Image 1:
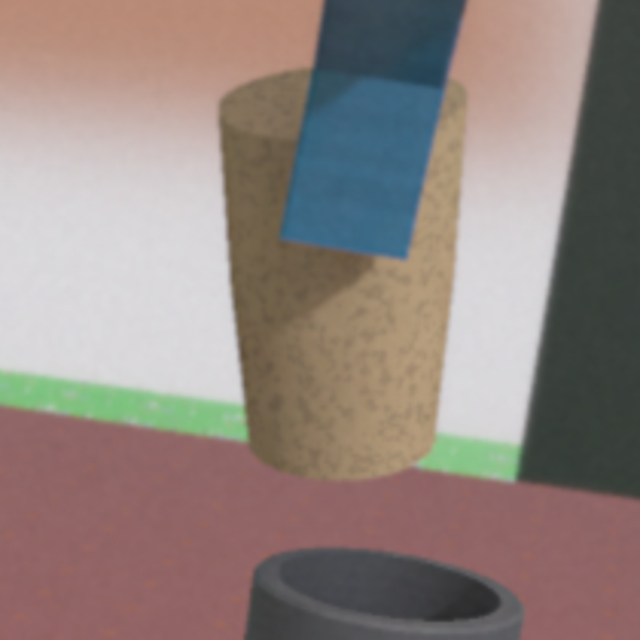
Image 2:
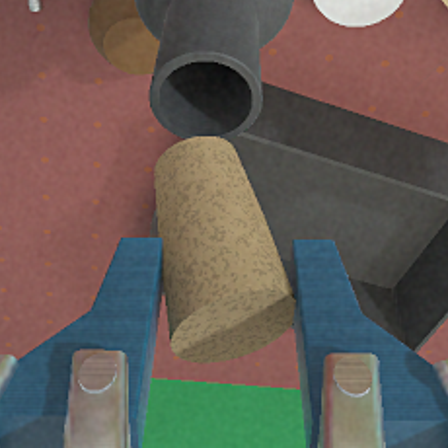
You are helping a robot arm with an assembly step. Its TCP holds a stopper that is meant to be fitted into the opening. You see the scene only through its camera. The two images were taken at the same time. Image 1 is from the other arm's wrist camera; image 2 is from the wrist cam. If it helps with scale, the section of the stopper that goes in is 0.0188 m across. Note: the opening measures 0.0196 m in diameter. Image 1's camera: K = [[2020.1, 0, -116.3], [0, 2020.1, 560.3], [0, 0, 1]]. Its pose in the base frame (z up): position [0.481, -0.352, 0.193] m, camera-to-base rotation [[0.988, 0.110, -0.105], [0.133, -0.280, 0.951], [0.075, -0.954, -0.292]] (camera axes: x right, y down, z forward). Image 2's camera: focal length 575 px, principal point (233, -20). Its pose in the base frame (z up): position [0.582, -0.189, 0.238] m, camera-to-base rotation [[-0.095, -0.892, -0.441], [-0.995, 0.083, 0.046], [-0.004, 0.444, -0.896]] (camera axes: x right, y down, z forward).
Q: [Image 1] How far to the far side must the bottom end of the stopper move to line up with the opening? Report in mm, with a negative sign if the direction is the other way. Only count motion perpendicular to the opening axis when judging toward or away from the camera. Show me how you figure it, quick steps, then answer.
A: Image 1: tip at (340, 437), opening at (387, 585)
Image 2: tip at (196, 165), opening at (205, 100)
Let g be the gap along the axis, d the offset away from image 1's camera, and s the offset to the right in image 1
s ≈ -5.9 mm
In image 1 it looks 12.3 mm out along the axis: 0.96 g + 0.28 d = 12.3
In image 2 it looks -0.9 mm across the axis (right is positive): -1.0 d - 0.05 s = -0.9
Solving: g = 12.5 mm, d = 1.2 mm
So: -1.2

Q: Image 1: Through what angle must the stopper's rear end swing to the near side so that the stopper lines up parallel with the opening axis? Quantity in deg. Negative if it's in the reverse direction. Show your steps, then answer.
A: If it were straight, the stopper would be seen about 78° from end-on
It's seen about 63° from end-on
Its rear end leans 78 - 63 = 15° to the near side, so its tip points to the far side
So: -15

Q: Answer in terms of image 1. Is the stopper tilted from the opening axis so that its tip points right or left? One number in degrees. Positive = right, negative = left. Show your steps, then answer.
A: Tip at (340, 437)
10 mm back along its center line: (340, 333)
If it were straight, that would be at (357, 326)
The difference has a component of 14.3 px left
At about 11.79 px/mm, that's 14.3 / 11.79 = 1.2 mm
Its rear end leans asin(1.2 / 10) = 7° that way, so its tip points right
So: 7
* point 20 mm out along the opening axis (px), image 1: (422, 365)
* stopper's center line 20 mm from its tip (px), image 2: (219, 262)
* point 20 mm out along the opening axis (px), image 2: (200, 171)
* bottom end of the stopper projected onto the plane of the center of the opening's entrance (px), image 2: (199, 122)
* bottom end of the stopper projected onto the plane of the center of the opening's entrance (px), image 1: (321, 571)

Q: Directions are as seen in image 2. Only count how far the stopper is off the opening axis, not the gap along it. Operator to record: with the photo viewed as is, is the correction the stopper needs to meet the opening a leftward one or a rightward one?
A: Rightward

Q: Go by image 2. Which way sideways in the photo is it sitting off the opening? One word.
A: left
